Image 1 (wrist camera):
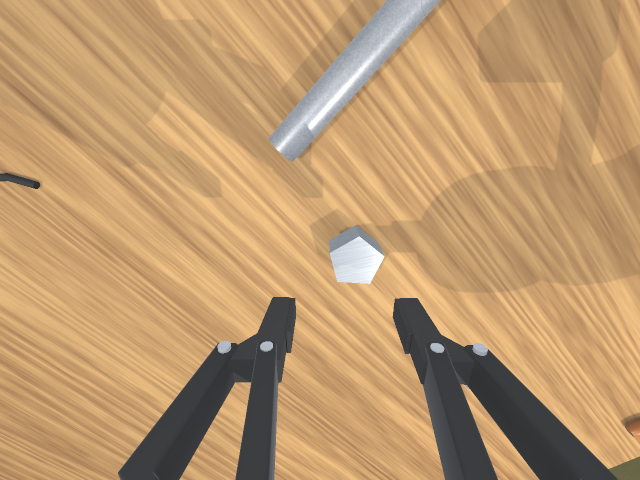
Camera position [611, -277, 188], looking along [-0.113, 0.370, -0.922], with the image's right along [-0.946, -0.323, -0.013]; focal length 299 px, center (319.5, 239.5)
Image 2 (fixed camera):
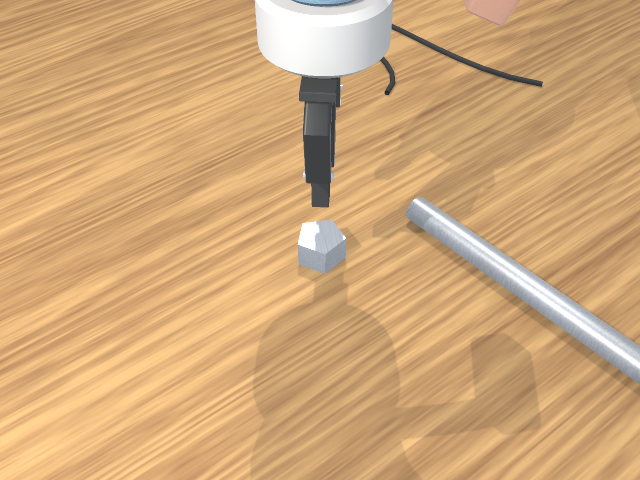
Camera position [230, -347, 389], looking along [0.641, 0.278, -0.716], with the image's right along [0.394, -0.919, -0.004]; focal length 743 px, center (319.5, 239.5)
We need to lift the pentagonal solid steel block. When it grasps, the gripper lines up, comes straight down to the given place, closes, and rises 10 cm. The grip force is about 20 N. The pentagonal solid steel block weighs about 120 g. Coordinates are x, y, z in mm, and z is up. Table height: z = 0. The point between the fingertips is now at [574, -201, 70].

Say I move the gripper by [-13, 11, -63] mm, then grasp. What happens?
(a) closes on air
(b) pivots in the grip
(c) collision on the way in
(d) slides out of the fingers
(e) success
e
